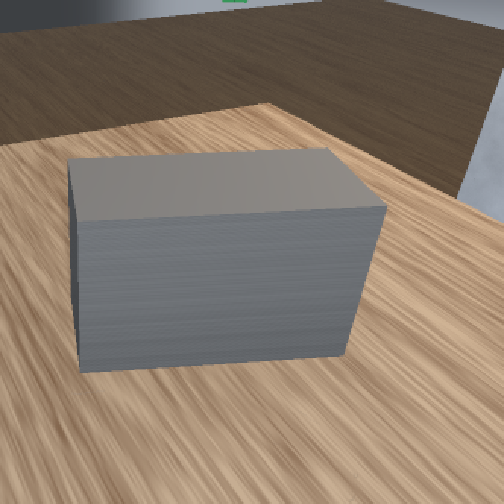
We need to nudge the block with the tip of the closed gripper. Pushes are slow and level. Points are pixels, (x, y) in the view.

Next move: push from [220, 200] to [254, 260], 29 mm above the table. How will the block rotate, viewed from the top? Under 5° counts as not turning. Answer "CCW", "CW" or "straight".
CW
